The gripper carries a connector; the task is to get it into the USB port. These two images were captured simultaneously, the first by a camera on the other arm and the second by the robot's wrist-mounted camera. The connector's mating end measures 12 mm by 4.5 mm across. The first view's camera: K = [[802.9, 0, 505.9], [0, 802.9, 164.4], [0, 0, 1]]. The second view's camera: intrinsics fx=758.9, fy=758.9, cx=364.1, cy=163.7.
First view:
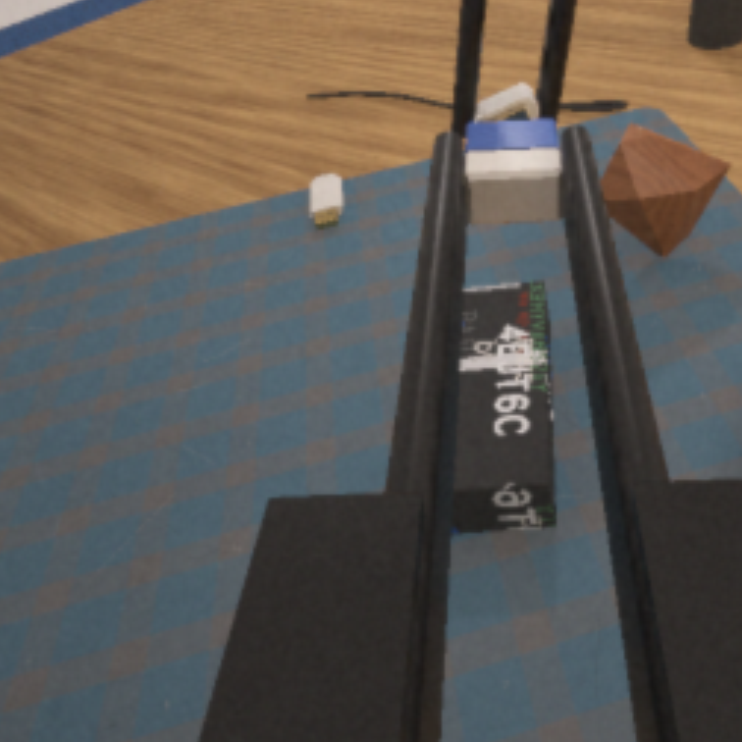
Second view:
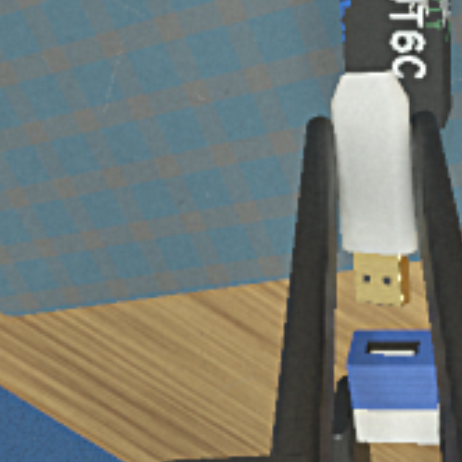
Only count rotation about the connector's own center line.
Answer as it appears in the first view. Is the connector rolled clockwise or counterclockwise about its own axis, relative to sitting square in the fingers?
counterclockwise
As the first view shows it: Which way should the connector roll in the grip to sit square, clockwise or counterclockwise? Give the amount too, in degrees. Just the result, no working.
31° clockwise
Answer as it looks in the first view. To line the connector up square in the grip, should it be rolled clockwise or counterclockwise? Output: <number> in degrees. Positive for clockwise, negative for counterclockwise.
31
